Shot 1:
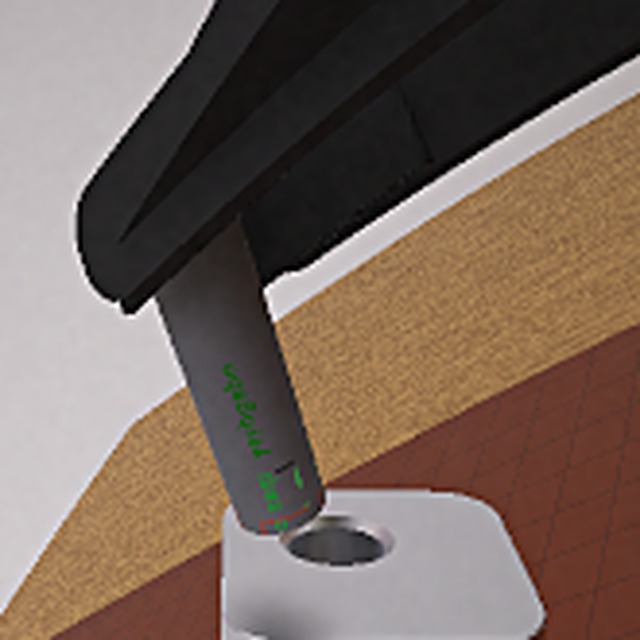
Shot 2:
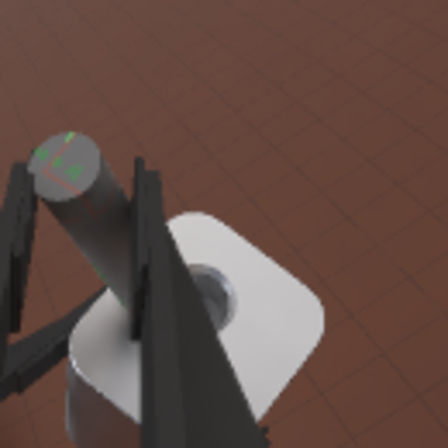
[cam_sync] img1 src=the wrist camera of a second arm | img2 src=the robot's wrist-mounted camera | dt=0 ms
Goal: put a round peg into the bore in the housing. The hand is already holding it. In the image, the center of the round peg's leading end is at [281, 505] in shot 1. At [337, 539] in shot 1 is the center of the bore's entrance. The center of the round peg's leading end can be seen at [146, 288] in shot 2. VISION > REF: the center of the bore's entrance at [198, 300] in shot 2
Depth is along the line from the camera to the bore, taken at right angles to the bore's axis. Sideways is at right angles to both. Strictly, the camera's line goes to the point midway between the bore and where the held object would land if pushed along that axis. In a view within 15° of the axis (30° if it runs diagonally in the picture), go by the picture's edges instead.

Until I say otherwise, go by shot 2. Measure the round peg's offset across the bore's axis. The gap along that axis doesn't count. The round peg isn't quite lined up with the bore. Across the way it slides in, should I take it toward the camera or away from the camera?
away
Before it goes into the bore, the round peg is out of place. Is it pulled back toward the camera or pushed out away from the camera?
Pulled back
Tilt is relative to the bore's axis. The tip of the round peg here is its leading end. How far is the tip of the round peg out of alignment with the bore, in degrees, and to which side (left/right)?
19.3 degrees, right
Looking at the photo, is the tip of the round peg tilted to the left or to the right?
To the right.
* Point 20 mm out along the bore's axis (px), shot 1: [342, 384]
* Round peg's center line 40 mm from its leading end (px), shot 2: [72, 177]
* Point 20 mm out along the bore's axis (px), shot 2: [215, 254]
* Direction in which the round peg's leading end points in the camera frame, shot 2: [0.39, 0.41, 0.82]
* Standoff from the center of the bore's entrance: 8 mm
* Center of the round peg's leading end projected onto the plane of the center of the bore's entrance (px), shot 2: [142, 304]
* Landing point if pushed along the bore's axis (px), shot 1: [280, 566]
